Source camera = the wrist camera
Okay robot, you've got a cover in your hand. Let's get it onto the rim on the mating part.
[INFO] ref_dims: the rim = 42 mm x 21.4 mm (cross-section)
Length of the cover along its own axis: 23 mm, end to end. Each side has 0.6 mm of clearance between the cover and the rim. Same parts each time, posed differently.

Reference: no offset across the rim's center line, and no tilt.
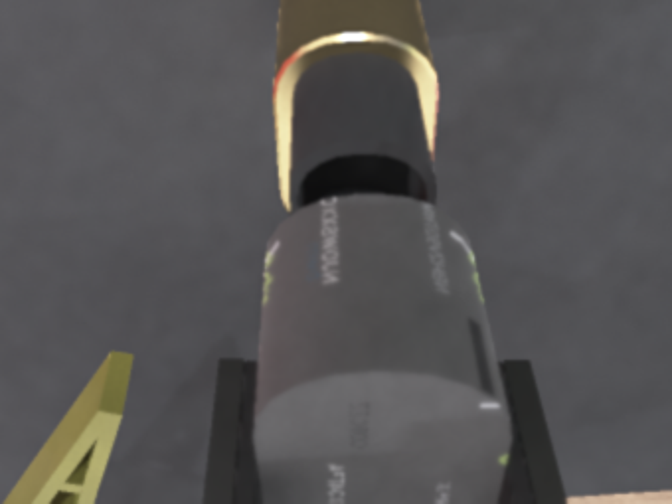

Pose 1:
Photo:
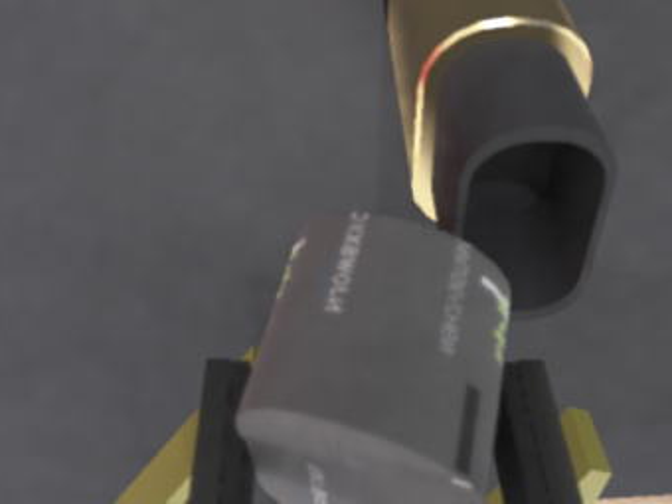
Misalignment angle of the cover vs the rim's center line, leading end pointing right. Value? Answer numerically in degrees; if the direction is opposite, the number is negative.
19
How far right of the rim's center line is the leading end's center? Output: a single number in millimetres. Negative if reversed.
-19.8
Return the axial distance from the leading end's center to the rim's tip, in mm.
12.1 mm

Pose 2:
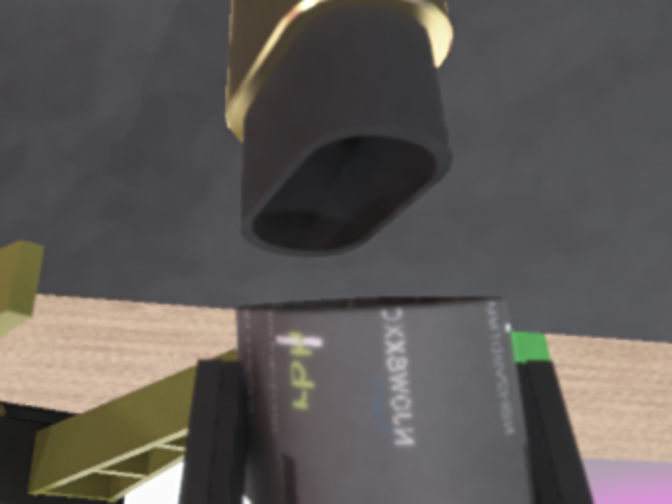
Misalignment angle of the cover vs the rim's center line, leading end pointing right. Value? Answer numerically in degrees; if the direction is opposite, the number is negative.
-1
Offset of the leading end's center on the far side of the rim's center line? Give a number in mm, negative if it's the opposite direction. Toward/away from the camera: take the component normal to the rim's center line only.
-2.2
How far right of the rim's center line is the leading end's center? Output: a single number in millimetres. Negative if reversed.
1.4
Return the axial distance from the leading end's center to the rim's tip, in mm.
15.8 mm

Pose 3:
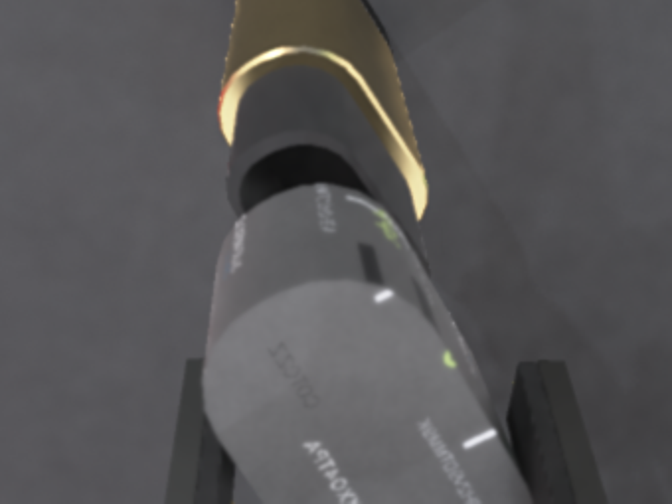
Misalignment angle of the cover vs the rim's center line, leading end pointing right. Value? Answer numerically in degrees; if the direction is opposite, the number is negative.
-3
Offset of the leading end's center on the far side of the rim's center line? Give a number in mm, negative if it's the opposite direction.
3.8
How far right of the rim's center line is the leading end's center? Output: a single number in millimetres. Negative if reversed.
1.8
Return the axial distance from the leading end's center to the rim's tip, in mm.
15.6 mm

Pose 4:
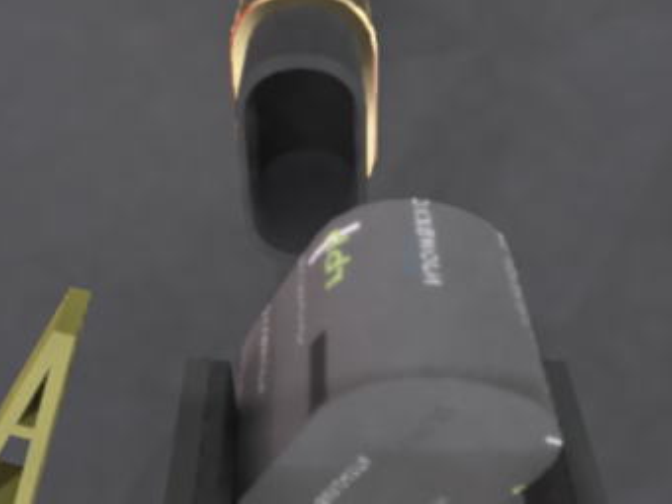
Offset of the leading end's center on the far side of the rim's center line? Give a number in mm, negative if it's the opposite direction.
7.3
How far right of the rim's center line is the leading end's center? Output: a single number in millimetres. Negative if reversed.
9.1
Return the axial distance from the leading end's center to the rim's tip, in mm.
25.1 mm
